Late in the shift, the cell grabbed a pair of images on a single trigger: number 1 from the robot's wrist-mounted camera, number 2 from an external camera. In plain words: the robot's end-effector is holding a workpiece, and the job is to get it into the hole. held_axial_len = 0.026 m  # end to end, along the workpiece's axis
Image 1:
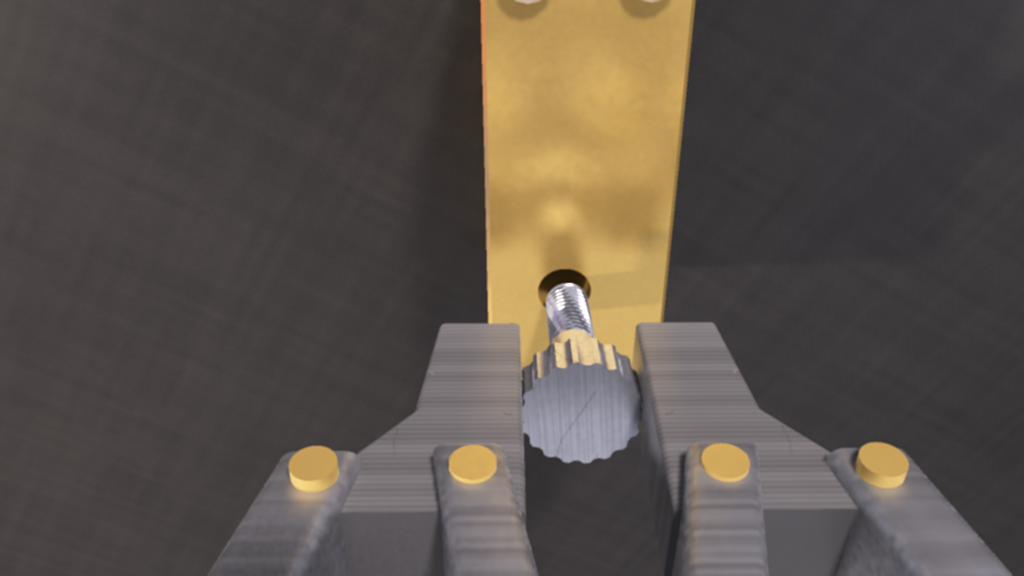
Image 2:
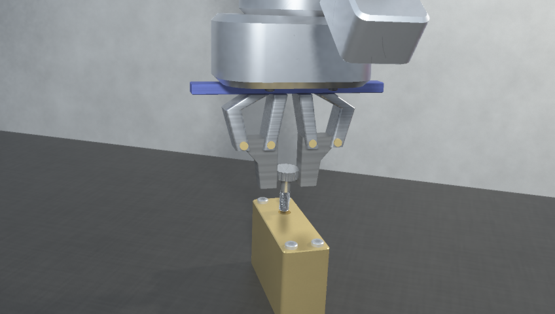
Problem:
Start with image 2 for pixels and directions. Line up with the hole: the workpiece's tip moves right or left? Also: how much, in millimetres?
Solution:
right, 0.4 mm
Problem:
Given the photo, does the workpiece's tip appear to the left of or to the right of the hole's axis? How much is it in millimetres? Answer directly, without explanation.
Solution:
left, 0.4 mm
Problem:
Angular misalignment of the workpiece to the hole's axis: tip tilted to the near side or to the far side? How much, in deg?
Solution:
far side, 4°
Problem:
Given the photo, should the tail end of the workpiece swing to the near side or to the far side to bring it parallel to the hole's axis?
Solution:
far side
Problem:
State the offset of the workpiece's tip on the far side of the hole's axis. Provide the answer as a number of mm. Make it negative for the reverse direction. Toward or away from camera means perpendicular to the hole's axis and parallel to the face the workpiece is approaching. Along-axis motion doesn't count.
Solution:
0.5
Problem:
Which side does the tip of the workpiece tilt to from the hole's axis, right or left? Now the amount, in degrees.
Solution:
left, 1°
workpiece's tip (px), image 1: (566, 300)
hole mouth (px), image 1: (564, 291)
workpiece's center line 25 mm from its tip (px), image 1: (580, 407)
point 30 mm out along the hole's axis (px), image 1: (581, 435)
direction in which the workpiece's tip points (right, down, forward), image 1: [-0.01, -0.48, 0.88]
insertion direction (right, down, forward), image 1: [-0.02, -0.54, 0.84]
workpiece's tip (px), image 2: (283, 209)
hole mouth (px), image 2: (284, 212)
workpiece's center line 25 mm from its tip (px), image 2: (286, 170)
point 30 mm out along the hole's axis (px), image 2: (286, 164)
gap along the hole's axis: 1.5 mm
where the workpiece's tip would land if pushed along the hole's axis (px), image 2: (283, 211)
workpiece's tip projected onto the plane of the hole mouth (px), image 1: (566, 294)
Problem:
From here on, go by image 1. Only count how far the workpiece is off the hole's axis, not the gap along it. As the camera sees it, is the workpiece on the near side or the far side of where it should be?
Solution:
the far side
